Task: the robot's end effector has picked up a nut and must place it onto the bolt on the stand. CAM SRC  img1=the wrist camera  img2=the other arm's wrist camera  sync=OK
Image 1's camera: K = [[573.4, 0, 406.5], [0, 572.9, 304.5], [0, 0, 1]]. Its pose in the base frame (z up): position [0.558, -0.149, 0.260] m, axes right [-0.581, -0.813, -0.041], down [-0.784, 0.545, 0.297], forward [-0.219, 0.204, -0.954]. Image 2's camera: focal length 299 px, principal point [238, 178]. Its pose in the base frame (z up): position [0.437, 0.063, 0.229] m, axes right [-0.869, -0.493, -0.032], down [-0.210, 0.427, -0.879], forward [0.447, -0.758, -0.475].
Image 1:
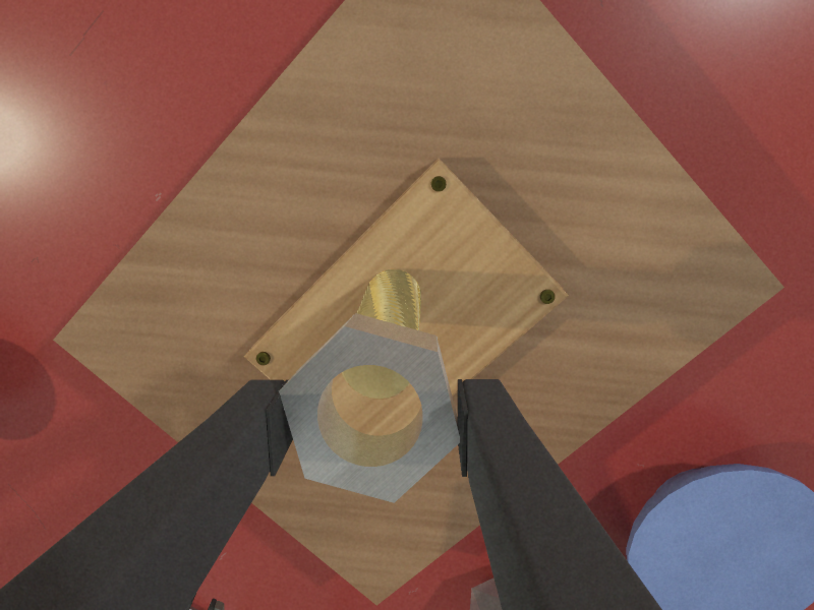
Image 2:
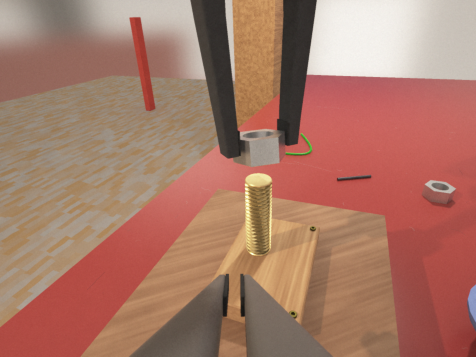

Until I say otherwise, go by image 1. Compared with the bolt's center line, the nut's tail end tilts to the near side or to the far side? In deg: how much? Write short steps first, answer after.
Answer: If it were straight, the nut would be seen about 26° from end-on
It's seen about 17° from end-on
Its tail end leans 26 - 17 = 9° to the near side, so its leading end points to the far side
Answer: 9° to the near side

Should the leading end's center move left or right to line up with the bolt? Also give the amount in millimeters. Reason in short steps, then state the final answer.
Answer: Leading end at [377, 391], bolt at [378, 365]
Gap along the axis ≈ 15.5 mm
Pushed straight on, it lands at [383, 364]
Its miss has a component of 4.5 px right
Scale that way ≈ 3.98 px/mm
Offset = 4.5 / 3.98 = 1.1 mm
Answer: 1.1 mm left
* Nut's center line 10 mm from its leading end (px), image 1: [373, 405]
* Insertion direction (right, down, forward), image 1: [0.04, -0.30, 0.95]
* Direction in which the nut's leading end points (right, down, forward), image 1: [0.04, -0.14, 0.99]
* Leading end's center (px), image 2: [259, 158]
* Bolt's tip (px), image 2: [258, 179]
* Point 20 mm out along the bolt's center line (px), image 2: [258, 153]
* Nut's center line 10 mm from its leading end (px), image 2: [258, 144]
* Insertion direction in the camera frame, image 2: [0.03, 0.88, 0.48]
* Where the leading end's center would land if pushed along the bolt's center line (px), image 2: [259, 178]

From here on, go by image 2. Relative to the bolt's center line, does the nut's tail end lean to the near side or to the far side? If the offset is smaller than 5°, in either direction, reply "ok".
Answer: Far side

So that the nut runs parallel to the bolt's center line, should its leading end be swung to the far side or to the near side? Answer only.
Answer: Far side
